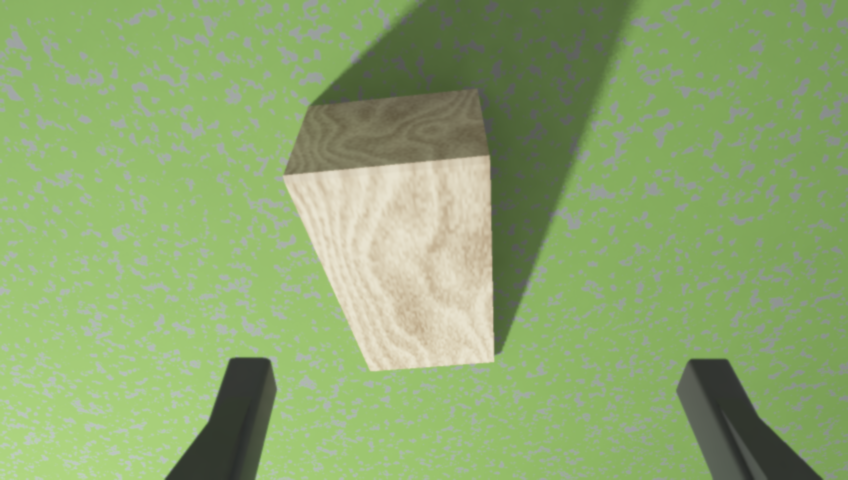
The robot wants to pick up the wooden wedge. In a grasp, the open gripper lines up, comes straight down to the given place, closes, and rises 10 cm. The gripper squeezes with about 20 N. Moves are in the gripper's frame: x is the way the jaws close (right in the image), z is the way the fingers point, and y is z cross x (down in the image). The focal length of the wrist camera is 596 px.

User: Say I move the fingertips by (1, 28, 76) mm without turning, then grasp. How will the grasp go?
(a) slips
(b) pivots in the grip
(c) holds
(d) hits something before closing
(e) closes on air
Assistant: d

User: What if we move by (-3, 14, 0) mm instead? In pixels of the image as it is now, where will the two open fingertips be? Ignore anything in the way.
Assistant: (267, 422) and (643, 423)

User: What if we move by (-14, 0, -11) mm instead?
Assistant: (171, 425) and (613, 425)

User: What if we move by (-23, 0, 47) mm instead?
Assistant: (216, 218) and (515, 219)
